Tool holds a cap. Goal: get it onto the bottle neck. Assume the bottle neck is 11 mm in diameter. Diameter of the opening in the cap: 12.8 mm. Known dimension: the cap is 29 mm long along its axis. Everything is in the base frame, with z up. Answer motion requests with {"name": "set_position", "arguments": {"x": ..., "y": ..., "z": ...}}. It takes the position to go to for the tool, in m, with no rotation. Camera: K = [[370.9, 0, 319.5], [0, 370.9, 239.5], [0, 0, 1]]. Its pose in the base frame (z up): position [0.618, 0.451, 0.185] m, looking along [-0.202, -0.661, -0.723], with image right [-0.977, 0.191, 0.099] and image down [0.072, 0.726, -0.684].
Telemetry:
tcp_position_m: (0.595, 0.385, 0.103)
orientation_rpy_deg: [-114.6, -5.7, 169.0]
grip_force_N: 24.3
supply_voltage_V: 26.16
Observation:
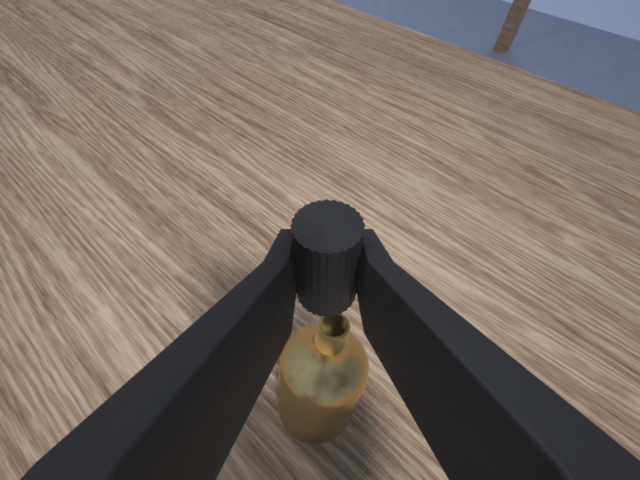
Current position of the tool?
(0.595, 0.385, 0.103)

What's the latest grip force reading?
24.3 N

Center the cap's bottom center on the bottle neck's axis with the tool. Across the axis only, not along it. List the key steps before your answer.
Now at (0.595, 0.385, 0.103)
Move by (-0.005, 0.001, 0.000)
x: 0.595 - 0.005 = 0.590
y: 0.385 + 0.001 = 0.386
z: 0.103 + 0.000 = 0.103
=> {"name": "set_position", "arguments": {"x": 0.590, "y": 0.386, "z": 0.103}}
